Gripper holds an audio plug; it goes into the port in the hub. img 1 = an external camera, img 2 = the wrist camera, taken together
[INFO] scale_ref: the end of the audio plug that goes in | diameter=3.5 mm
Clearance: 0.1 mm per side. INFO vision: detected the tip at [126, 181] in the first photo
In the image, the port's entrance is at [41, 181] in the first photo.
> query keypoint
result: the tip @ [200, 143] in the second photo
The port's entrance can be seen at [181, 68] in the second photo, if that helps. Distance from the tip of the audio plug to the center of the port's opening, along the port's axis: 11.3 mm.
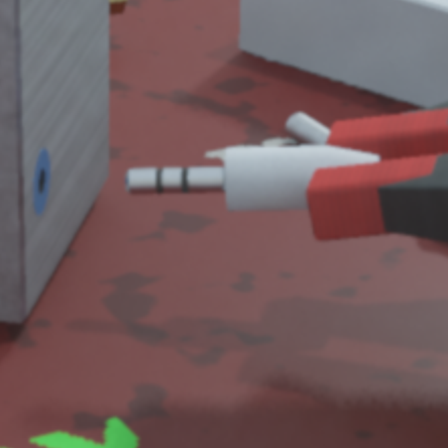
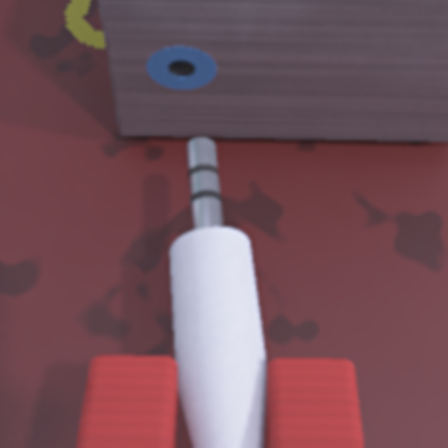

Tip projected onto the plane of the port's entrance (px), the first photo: [46, 173]
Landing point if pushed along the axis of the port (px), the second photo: [203, 69]
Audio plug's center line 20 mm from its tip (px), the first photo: [271, 179]
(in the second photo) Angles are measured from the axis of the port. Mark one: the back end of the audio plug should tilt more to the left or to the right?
left
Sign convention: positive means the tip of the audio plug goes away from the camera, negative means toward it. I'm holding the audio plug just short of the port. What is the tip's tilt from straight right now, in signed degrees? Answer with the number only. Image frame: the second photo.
5
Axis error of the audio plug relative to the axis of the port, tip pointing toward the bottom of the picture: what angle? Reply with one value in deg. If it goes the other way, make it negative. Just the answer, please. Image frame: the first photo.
7
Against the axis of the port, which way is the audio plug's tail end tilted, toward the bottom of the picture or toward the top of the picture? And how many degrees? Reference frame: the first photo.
Up, 7°
